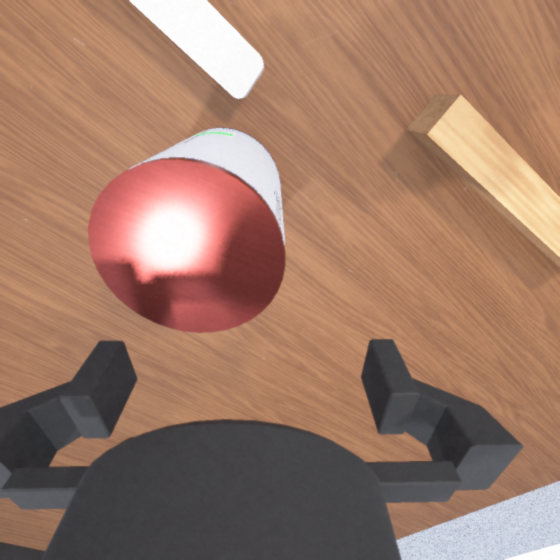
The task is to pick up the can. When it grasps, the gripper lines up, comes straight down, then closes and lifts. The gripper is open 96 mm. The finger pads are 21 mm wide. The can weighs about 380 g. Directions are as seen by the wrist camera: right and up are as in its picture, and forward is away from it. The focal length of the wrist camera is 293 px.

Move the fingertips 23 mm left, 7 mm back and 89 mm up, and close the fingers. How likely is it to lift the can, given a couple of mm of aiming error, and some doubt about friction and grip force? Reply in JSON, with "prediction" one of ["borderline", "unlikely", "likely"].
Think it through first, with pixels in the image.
Open fingertips: [63, 134] and [310, 137]
Their height above the table: 83 mm
Way in: clear.
The fingers overlap it by 27 mm from their tips.
They meet a corner or a slope.
That's too steep for friction to hold.
Answer: {"prediction": "unlikely"}
